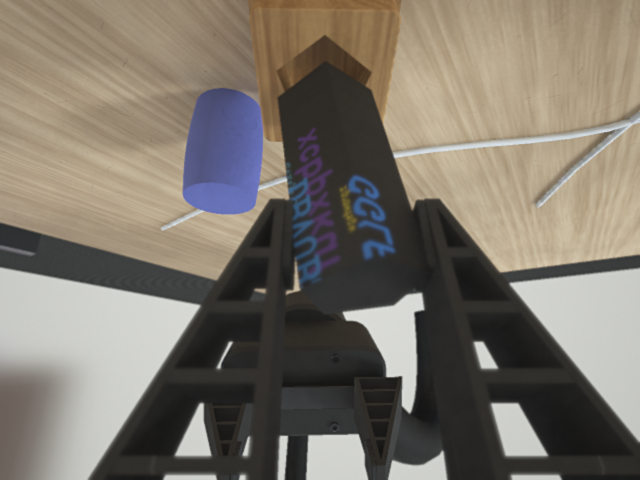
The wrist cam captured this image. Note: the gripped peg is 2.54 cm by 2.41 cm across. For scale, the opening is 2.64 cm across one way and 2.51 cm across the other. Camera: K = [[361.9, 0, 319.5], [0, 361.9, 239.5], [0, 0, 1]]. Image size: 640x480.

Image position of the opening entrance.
x=323, y=86

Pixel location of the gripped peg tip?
x=324, y=106

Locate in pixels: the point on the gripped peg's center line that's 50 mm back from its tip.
x=359, y=264

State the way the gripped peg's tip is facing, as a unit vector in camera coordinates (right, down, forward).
[-0.13, -0.84, 0.53]

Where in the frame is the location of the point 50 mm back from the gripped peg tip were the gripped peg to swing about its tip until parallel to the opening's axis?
x=327, y=252

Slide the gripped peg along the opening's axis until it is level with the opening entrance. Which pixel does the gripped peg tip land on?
x=324, y=92

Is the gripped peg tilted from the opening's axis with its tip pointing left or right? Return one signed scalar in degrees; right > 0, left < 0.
-7.5

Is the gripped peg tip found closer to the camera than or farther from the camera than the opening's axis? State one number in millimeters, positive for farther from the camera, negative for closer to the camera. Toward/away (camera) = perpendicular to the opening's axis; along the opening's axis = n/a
2

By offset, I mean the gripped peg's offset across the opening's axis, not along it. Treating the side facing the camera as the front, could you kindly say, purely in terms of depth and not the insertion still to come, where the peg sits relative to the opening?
Behind it

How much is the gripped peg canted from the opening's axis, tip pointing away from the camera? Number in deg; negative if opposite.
-6.0

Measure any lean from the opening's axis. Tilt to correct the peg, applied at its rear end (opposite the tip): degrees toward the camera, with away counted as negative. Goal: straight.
6.0°

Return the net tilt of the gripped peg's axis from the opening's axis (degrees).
9.6°
